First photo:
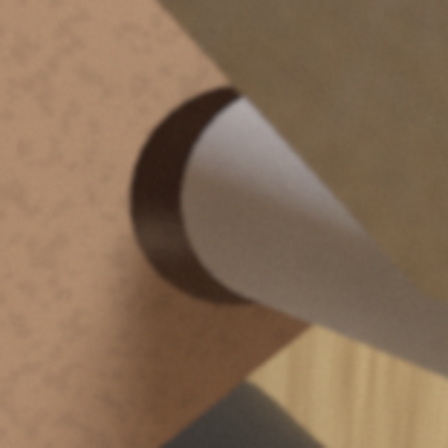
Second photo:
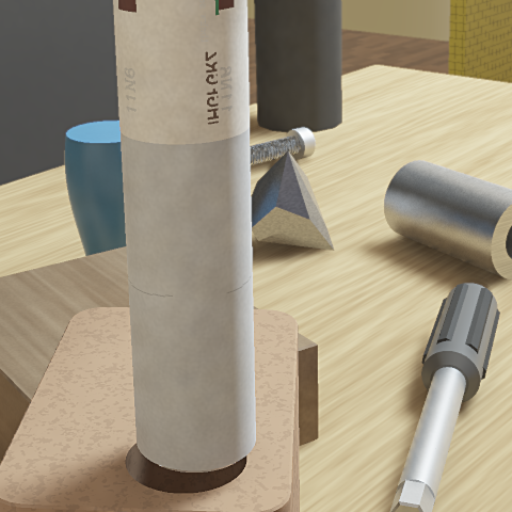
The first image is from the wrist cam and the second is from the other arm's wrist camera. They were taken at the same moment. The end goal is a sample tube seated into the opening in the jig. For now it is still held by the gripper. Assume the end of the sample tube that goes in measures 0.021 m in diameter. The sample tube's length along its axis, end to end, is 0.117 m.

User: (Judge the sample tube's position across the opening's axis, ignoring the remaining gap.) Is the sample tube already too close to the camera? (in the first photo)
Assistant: No

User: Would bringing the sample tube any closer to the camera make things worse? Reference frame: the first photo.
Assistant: No

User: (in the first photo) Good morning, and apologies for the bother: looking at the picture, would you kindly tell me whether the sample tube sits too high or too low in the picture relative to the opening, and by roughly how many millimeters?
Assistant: Too high, by 2 mm
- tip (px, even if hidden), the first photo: (285, 193)
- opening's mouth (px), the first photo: (246, 197)
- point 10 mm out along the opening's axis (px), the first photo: (329, 230)
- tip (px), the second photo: (196, 442)
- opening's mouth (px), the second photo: (186, 458)
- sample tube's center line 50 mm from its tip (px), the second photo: (186, 172)
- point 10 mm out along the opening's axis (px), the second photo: (184, 407)
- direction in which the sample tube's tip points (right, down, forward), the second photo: [0.04, 0.96, 0.26]
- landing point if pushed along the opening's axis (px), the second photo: (196, 458)
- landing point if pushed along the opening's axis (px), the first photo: (261, 183)
